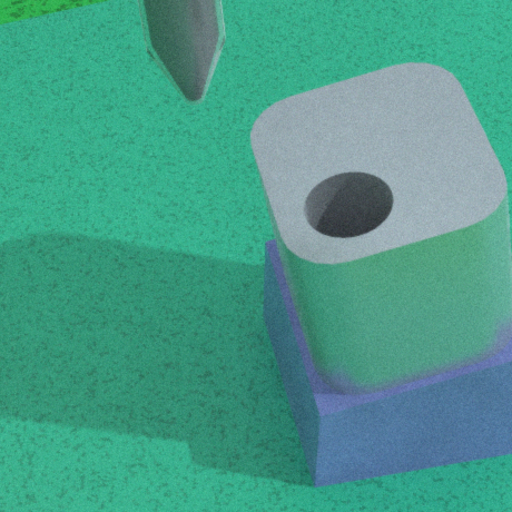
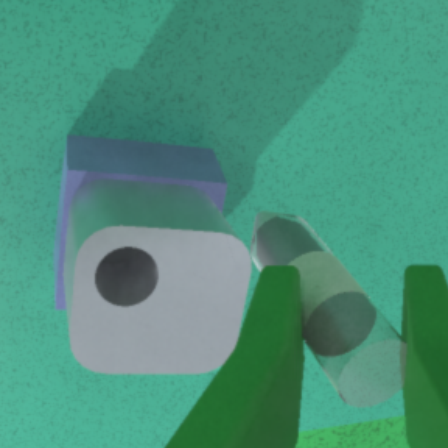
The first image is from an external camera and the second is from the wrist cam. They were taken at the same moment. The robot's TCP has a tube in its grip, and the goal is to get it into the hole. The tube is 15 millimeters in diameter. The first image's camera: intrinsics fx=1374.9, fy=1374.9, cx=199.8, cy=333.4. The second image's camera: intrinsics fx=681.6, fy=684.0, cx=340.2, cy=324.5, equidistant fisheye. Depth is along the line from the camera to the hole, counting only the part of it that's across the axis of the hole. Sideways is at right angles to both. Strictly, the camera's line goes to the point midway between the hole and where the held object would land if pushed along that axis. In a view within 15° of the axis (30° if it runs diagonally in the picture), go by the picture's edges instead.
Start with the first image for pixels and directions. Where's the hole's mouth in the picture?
(348, 204)

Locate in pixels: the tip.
(194, 99)

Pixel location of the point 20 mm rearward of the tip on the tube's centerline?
(181, 11)

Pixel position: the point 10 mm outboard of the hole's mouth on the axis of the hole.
(341, 166)

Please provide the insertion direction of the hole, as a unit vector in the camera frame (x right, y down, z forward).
[0.21, 0.61, 0.76]

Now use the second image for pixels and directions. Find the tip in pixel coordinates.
(262, 217)

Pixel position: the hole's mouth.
(126, 277)

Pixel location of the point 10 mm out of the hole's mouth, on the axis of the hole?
(131, 294)

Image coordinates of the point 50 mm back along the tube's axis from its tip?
(350, 338)

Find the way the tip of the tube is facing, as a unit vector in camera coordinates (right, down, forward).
[-0.41, -0.57, 0.71]

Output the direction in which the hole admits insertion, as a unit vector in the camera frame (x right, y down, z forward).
[-0.39, -0.47, 0.79]

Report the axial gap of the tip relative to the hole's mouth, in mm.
9.5 mm

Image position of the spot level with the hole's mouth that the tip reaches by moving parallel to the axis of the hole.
(251, 204)

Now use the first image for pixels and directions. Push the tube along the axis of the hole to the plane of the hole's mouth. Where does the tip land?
(204, 134)

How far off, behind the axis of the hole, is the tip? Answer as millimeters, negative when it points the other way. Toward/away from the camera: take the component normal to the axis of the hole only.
28.0

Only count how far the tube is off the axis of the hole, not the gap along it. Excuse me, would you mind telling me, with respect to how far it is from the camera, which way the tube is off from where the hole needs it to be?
Too far from the camera

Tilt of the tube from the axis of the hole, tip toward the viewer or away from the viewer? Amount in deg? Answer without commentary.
Toward, 4°

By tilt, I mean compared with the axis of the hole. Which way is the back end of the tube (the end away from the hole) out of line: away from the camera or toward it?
Away from the camera

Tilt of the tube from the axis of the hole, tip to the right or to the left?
Left
